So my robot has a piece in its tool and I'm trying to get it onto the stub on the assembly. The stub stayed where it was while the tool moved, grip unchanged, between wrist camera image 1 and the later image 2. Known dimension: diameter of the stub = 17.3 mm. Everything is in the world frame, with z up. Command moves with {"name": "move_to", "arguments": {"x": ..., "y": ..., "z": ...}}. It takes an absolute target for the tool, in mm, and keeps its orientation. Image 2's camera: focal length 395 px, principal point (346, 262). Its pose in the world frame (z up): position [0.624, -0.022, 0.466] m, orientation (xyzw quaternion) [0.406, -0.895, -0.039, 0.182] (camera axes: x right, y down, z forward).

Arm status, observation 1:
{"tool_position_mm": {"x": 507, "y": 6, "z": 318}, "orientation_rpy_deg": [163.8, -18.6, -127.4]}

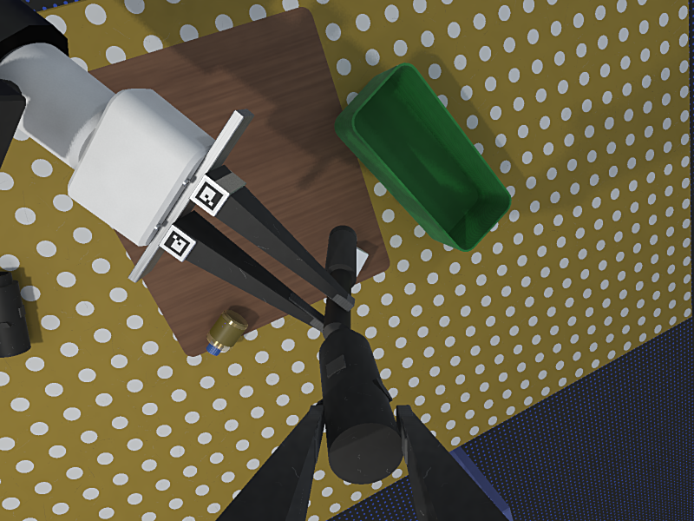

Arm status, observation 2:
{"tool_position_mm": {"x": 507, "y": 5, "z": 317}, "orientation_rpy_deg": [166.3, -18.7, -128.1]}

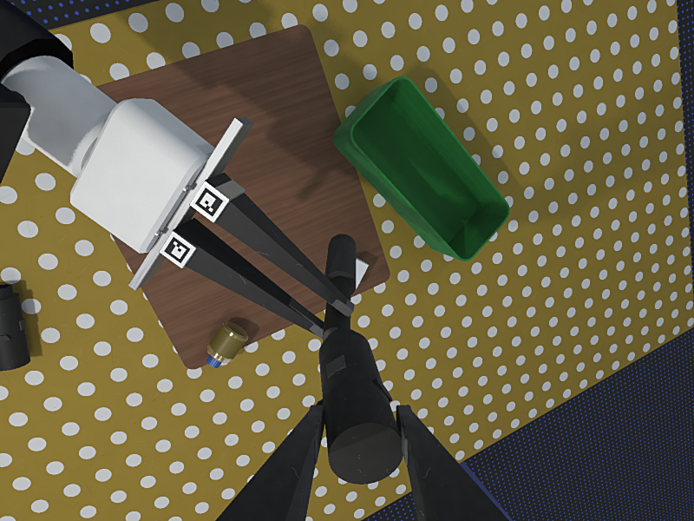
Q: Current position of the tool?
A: {"x": 507, "y": 5, "z": 317}
